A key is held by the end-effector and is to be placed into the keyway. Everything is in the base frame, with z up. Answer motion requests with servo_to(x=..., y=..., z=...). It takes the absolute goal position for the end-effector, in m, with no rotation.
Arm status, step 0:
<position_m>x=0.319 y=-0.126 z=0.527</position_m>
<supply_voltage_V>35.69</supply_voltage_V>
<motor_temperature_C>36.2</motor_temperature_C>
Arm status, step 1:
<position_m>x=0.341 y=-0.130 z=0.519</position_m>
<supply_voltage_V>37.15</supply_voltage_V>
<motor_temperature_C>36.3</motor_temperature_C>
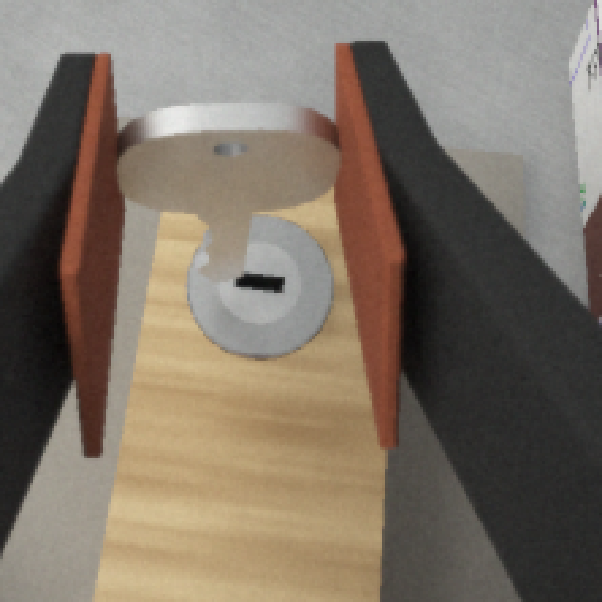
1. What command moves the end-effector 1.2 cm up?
servo_to(x=0.341, y=-0.130, z=0.531)
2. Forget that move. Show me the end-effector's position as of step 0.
x=0.319 y=-0.126 z=0.527
